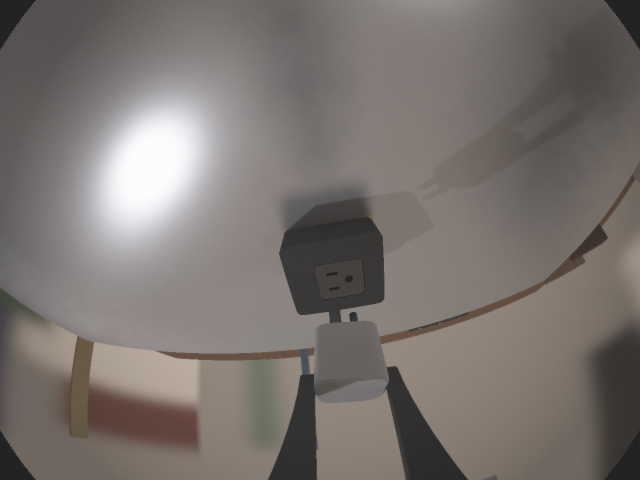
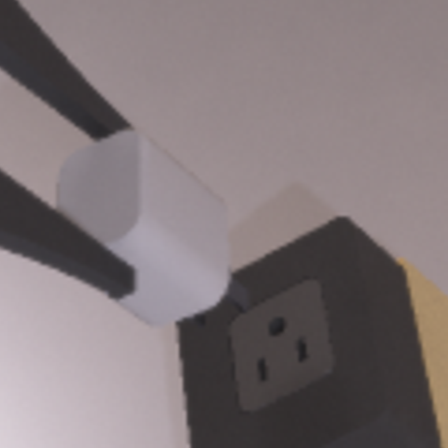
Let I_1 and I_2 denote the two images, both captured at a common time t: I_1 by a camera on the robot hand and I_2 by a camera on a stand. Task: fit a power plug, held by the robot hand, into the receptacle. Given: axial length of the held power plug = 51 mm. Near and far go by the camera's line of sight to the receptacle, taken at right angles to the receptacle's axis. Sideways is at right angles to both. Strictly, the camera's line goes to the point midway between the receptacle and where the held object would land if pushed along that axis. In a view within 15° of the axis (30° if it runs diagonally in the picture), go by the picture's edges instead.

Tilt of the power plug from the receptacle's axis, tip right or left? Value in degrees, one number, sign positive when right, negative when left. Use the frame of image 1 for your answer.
+2

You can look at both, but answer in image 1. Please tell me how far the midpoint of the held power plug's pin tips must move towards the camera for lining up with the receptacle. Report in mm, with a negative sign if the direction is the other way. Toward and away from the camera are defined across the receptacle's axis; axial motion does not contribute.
+3.7

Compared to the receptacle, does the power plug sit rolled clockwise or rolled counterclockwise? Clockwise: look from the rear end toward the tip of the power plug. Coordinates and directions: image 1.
Clockwise

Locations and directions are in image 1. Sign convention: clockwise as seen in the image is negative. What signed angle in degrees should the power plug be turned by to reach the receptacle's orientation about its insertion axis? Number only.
7
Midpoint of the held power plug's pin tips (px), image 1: (343, 314)
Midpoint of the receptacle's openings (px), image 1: (340, 280)
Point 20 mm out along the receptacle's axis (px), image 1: (343, 299)
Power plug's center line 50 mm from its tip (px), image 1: (351, 391)
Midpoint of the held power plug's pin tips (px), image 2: (225, 293)
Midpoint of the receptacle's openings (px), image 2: (279, 344)
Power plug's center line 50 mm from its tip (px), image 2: (99, 194)
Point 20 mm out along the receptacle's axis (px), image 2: (234, 310)
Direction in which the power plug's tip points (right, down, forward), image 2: [0.45, 0.41, 0.80]
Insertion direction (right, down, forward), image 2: [0.48, 0.42, 0.77]
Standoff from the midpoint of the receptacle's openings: 29.6 mm
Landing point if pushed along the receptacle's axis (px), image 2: (292, 344)
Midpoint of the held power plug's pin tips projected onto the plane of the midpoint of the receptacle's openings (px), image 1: (338, 284)

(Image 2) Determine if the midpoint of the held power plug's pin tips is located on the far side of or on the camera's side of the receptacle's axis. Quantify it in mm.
Camera's side, 3.7 mm
